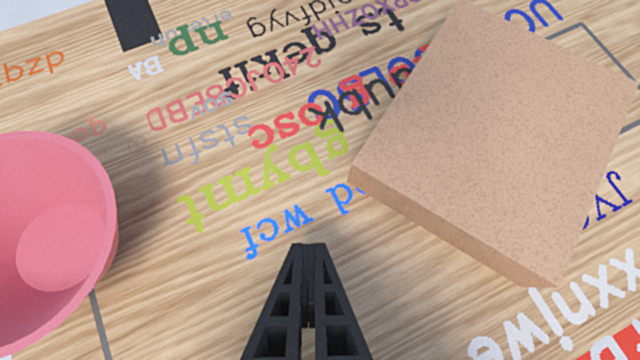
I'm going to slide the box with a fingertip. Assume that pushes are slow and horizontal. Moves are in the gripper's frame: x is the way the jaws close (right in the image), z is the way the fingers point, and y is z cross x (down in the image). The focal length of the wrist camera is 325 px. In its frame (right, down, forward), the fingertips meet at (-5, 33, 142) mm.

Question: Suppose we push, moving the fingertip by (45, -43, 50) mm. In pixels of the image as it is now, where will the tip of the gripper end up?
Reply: (397, 119)

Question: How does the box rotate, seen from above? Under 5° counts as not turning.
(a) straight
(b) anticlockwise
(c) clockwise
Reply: c
